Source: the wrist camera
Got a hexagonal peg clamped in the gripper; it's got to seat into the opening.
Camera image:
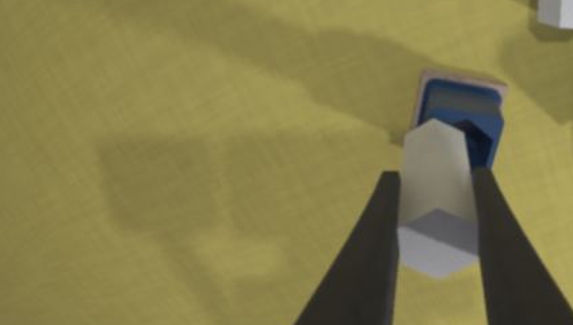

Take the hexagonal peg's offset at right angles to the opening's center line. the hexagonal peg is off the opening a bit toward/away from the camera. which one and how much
toward, 2.6 mm

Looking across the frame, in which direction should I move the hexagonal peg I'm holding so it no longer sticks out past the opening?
To the right.

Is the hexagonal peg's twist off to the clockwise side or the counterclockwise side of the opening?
counterclockwise
